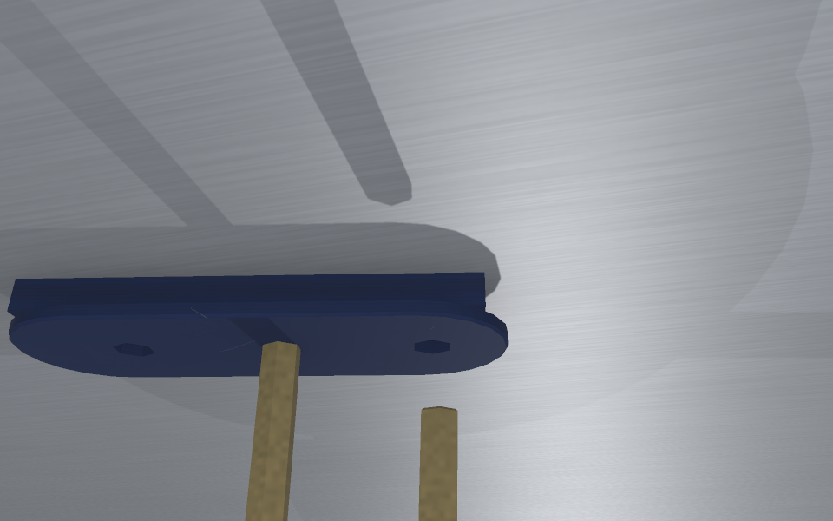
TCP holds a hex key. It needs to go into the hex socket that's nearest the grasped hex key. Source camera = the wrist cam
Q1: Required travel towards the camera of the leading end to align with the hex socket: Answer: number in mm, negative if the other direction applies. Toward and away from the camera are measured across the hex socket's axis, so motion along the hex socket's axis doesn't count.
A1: -1
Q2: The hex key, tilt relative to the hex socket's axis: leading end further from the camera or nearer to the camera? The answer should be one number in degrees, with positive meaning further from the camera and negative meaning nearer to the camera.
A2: -2
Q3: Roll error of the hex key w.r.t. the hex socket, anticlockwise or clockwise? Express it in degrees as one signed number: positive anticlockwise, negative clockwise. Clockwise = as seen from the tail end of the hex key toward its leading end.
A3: -3
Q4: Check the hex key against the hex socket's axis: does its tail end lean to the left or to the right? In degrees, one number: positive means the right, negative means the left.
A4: -1
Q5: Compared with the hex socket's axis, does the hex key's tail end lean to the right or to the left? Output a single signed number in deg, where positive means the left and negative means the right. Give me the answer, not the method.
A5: 1
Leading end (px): [439, 410]
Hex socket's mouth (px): [432, 346]
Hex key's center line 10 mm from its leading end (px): [438, 488]
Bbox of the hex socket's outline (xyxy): [413, 340, 450, 353]
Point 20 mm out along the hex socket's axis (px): [432, 495]
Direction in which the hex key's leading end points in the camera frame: [0.03, -0.91, 0.41]
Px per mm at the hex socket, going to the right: 7.2
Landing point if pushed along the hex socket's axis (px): [438, 344]
